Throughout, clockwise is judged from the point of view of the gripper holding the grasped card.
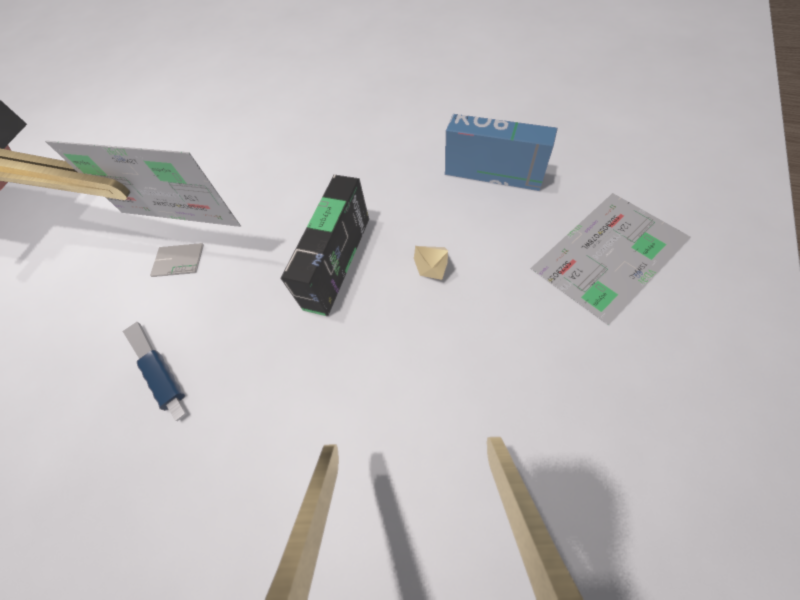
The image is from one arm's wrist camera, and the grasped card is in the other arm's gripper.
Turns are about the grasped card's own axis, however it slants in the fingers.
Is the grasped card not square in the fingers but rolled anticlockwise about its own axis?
yes
